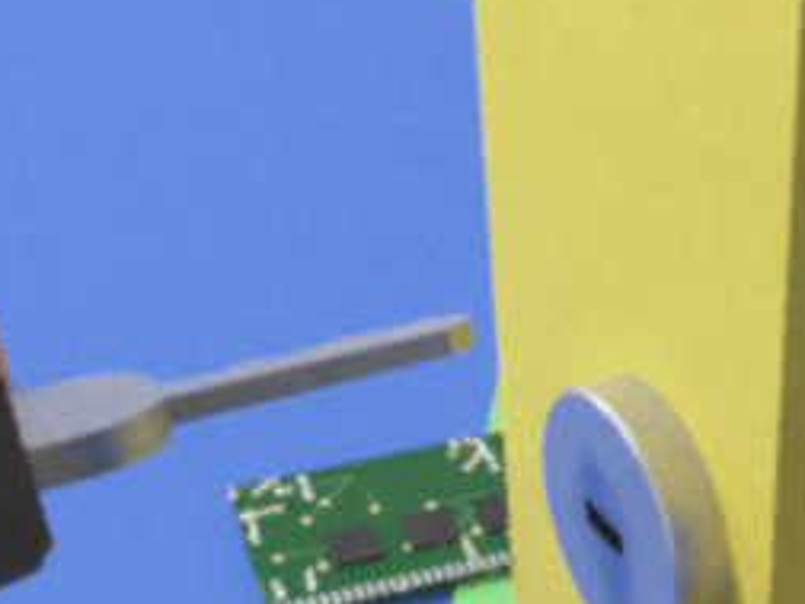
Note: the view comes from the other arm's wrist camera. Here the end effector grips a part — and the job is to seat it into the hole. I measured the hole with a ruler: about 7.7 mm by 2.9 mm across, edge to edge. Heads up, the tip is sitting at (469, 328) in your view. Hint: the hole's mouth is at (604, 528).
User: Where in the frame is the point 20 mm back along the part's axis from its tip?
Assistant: (255, 381)
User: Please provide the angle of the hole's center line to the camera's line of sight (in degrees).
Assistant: 68
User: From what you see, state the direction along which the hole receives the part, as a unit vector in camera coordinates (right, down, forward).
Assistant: [0.87, -0.28, 0.40]
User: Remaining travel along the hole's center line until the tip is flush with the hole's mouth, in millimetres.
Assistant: 8.6 mm
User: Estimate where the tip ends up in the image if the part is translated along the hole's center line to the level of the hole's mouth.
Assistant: (552, 307)
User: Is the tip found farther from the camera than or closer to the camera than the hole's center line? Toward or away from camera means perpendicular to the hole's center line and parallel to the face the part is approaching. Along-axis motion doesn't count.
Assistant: Closer
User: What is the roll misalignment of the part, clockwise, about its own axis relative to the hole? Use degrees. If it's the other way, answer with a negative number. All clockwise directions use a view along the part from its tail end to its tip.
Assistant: -17
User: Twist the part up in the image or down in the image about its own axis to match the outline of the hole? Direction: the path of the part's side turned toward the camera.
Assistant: Down
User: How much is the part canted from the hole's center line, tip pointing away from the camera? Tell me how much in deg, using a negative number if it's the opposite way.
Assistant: -4
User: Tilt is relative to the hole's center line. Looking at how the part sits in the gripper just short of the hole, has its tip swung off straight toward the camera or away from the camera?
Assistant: Its tip has swung 4° toward the camera.
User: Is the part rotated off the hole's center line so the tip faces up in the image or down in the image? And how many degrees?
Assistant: 1° down
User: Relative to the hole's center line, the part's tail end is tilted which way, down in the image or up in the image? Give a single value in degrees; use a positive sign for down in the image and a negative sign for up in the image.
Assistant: -1
